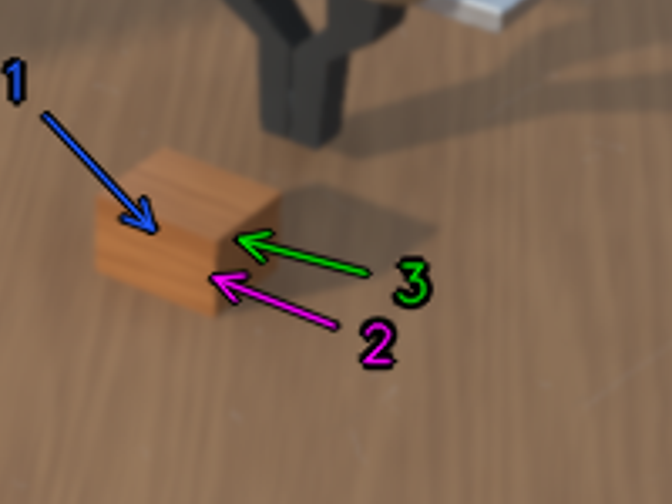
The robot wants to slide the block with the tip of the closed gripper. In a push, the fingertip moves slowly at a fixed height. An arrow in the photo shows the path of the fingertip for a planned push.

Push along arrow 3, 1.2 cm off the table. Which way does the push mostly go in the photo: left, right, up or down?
left

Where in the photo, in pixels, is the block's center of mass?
[188, 231]

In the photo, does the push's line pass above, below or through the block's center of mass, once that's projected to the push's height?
Through it

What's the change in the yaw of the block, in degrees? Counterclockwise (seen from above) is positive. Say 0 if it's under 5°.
0
